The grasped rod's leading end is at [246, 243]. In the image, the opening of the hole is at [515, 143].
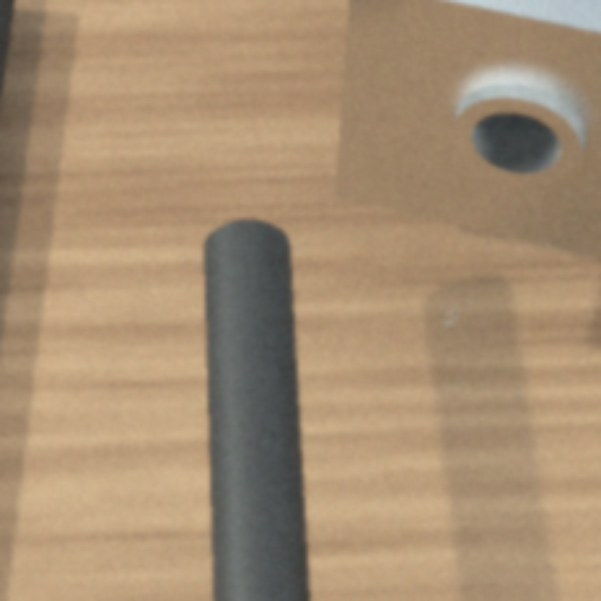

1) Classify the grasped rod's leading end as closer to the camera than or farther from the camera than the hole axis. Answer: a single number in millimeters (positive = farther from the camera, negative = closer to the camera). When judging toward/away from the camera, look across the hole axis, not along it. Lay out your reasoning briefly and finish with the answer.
Tip at [246, 243], hole at [515, 143]
Gap along the axis ≈ 11.8 mm
Pushed straight in, it lands at [293, 108]
Its miss has a component of 31.8 px farther from the camera
Scale that way ≈ 9.51 px/mm
Offset = 31.8 / 9.51 = 3.3 mm
Answer: 3.3
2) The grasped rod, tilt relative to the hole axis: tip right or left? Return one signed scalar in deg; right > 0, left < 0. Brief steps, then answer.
Tip at [246, 243]
20 mm back along its center line: [257, 501]
If it were straight, that would be at [159, 496]
The difference has a component of 95.8 px right
At about 16.19 px/mm, that's 95.8 / 16.19 = 5.9 mm
Its back end leans asin(5.9 / 20) = 17° that way, so its tip points left
Answer: -17
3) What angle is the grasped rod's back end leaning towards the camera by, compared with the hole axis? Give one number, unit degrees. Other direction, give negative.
5
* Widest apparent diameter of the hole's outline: 90 px
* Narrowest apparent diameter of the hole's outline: 59 px
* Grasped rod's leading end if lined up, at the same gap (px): [477, 282]
